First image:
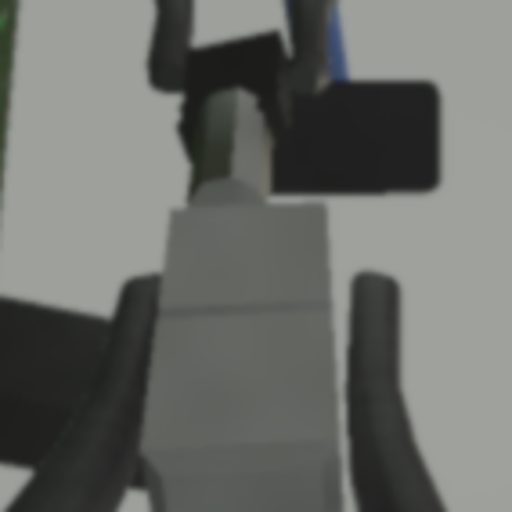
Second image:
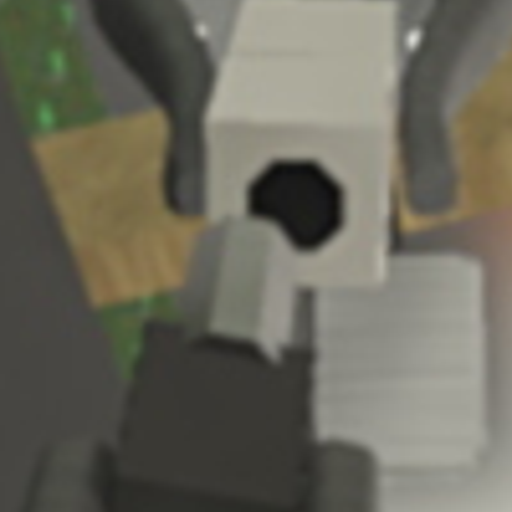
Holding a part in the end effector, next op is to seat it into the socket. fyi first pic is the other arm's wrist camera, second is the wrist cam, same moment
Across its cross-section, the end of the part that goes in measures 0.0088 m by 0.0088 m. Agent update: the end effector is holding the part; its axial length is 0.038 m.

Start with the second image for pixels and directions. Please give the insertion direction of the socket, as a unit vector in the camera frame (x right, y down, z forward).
[-0.02, -0.51, 0.86]

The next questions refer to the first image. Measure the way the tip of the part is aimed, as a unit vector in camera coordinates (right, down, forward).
[0.07, 0.62, -0.78]

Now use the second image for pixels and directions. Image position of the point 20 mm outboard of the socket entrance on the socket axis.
(278, 301)

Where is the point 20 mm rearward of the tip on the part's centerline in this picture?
(223, 385)

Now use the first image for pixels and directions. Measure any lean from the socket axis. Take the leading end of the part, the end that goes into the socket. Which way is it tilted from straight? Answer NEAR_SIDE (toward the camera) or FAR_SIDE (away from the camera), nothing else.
FAR_SIDE

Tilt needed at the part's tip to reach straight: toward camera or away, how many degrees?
Toward, 3°

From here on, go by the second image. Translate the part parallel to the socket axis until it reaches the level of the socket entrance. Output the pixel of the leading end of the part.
(258, 194)

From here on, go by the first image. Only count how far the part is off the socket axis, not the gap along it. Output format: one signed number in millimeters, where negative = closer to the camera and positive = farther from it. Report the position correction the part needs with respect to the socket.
-1

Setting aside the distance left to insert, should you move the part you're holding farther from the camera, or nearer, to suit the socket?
Nearer

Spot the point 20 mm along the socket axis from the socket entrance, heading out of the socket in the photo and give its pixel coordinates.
(256, 177)

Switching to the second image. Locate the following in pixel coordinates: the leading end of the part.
(243, 261)

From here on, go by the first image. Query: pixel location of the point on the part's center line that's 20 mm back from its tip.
(234, 121)

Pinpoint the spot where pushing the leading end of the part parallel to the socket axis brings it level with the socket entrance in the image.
(223, 279)

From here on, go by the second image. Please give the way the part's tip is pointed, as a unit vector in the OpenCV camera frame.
[-0.04, -0.56, 0.83]

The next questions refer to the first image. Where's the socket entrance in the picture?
(254, 270)

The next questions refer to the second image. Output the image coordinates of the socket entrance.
(295, 206)

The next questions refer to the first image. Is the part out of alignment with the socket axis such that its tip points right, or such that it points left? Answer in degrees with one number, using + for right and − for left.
-1

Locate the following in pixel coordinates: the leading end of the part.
(227, 209)

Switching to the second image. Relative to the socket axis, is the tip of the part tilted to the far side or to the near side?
near side

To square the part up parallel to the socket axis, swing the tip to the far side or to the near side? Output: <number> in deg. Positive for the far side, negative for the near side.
+3
